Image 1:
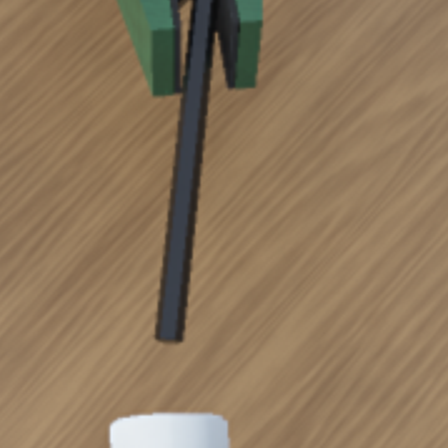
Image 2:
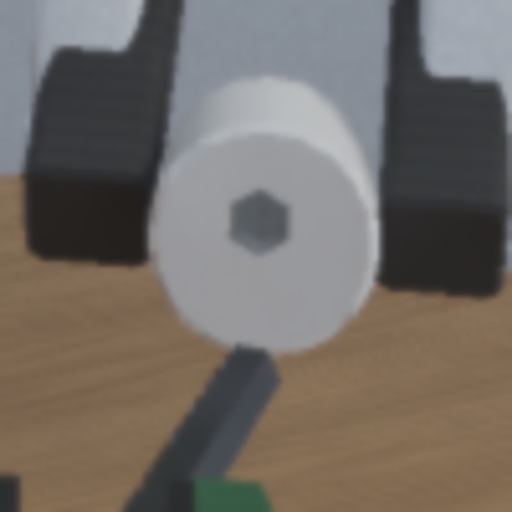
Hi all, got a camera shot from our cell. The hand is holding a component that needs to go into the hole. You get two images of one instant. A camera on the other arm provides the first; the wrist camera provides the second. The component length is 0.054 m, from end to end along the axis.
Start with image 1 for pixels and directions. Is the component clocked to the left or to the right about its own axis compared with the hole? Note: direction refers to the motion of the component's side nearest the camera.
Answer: right

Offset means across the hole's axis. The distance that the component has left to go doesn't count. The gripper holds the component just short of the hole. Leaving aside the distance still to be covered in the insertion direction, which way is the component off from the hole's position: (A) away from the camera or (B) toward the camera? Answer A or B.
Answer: A

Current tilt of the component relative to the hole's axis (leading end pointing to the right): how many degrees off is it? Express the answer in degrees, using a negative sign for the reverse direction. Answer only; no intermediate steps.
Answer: -8

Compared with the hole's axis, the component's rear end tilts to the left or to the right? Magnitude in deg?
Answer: 8 deg right
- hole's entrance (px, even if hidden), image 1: [171, 419]
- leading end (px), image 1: [168, 341]
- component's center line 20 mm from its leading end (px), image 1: [185, 188]
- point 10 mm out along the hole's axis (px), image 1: [168, 334]
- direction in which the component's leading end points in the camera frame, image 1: [-0.11, 0.97, -0.22]
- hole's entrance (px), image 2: [259, 222]
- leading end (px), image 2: [249, 373]
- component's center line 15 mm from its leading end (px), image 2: [202, 447]
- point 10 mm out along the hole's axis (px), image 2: [256, 261]
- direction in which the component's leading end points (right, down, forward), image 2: [0.24, -0.03, 0.97]
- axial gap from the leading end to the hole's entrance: 10.3 mm
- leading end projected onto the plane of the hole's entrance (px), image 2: [252, 327]
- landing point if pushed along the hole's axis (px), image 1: [171, 425]
